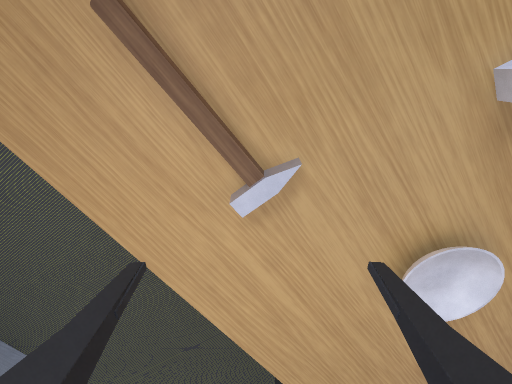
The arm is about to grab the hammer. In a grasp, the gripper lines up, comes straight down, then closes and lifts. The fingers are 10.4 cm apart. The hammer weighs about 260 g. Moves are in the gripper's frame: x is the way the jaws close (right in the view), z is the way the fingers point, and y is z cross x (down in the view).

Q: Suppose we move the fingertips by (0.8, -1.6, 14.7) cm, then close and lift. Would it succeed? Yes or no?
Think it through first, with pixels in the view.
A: Open fingertips: (210, 146) and (319, 146)
Their height above the table: 1.2 cm
Way in: clear.
The fingers overlap it by 0.4 cm from their tips.
Width at the pads: 1.9 cm
Once gripped, the pads press on it about 5° from head-on.
Weight: about 260 g
Center of mass: (252, 178), 4.2 cm horizontally from the middle of where it's gripped
The pads can hold that.
Answer: Yes

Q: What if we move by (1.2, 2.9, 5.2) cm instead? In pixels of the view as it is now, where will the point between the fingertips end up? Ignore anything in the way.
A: (274, 246)

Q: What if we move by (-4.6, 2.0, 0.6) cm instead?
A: (168, 287)

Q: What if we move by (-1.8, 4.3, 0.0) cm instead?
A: (223, 327)

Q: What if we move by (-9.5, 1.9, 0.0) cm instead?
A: (69, 295)

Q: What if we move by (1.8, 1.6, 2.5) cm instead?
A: (287, 256)

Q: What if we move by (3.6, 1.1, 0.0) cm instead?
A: (329, 283)

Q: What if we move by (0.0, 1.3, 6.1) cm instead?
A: (256, 219)

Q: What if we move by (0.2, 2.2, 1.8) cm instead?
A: (261, 272)
